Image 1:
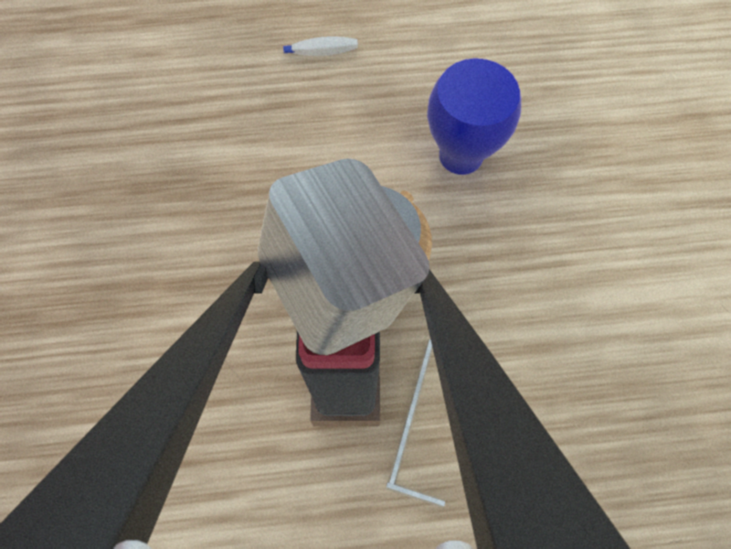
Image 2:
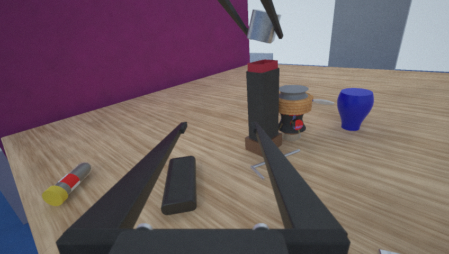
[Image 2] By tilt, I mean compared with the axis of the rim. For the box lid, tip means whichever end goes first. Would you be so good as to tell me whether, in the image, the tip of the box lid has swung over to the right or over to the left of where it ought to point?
It has swung 15.7° over to the left.

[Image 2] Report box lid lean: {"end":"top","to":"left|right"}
{"end":"top","to":"right"}

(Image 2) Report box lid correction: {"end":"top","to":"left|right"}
{"end":"top","to":"left"}

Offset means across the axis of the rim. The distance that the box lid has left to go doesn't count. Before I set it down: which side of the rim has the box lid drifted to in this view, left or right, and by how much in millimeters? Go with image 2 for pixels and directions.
Left, 2 millimeters

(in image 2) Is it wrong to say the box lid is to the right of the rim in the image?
Yes

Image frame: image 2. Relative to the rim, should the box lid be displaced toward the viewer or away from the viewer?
Toward the viewer

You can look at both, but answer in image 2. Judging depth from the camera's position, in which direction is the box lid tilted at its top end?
Toward the camera's position

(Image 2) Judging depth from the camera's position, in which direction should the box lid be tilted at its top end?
Away from the camera's position

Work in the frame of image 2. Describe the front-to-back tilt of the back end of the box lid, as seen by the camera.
Leaning toward the camera
